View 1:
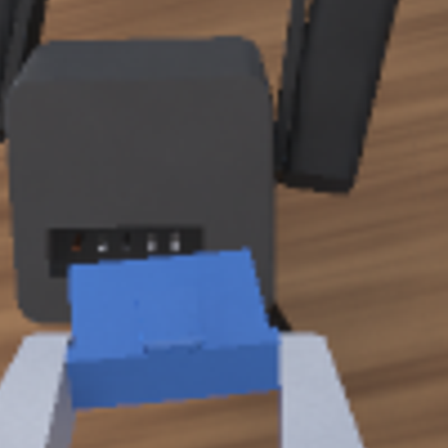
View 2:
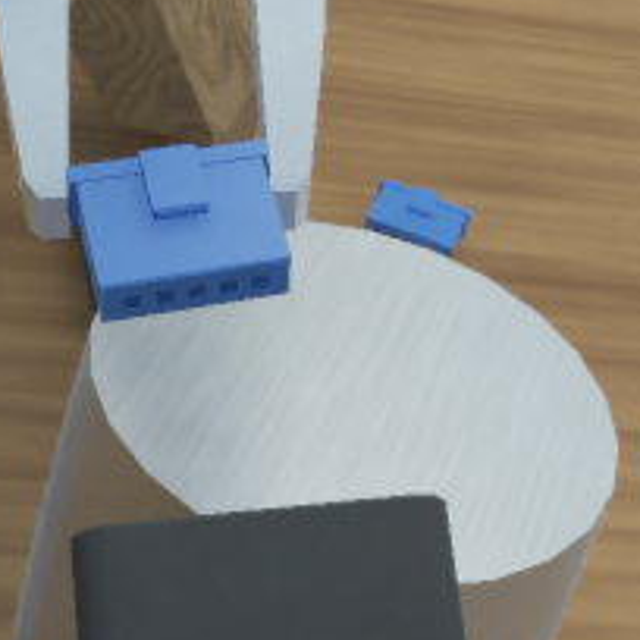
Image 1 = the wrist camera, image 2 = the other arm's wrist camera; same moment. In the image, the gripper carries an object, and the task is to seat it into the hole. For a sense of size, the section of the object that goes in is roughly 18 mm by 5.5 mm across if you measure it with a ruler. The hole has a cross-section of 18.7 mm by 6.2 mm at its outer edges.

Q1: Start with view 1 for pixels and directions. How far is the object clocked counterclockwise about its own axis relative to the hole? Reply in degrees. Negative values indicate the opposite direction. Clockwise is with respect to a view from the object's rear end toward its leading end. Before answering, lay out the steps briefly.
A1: Across its leading end, its midline runs from [70, 285] to [248, 269]
Matched to the hole, that would run from [70, 284] to [248, 270]
So it's rolled about 1° counterclockwise
Answer: 1
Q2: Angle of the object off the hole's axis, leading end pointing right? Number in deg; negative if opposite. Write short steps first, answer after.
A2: Leading end at [160, 277]
10 mm back along its center line: [170, 342]
If it were straight, that would be at [158, 314]
The difference has a component of 15.0 px right
At about 10.69 px/mm, that's 15.0 / 10.69 = 1.4 mm
Its rear end leans asin(1.4 / 10) = 8° that way, so its leading end points left
Answer: -8
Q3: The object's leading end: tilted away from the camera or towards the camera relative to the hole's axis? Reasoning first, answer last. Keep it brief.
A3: Leading end at [160, 277]
10 mm back along its center line: [170, 342]
If it were straight, that would be at [158, 314]
The difference has a component of 27.8 px away from the camera
At about 9.79 px/mm, that's 27.8 / 9.79 = 2.8 mm
Its rear end leans asin(2.8 / 10) = 16° that way, so its leading end points towards the camera
Answer: towards
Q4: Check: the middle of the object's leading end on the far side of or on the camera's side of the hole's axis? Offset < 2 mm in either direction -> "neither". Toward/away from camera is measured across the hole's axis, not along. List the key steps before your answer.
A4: View 1: leading end at [160, 277], hole at [125, 251]
View 2: leading end at [196, 291], hole at [274, 567]
Let g be the gap along the axis, d the offset away from view 1's camera, and s the offset to the right in view 1
s ≈ 4.0 mm
In view 1 it looks 2.1 mm out along the axis: 0.33 g + 0.94 d - 0.04 s = 2.1
In view 2 it looks 26.0 mm out along the axis: 0.97 g - 0.23 d - 0.01 s = 26.0
Solving: g = 25.3 mm, d = -6.5 mm
Answer: camera's side
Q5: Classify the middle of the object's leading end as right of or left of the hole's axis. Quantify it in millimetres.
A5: right, 4.0 mm
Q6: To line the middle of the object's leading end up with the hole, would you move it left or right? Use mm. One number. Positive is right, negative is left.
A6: -4.0
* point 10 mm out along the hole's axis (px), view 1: [121, 281]
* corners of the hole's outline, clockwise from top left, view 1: [46, 228], [202, 225], [204, 273], [49, 277]
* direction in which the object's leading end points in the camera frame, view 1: [-0.13, -0.46, 0.88]
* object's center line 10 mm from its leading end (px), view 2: [176, 211]
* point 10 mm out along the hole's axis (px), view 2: [262, 462]
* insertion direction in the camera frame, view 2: [0.13, 0.92, -0.38]
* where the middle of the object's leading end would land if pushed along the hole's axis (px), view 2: [223, 556]
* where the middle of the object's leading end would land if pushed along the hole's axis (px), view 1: [164, 203]
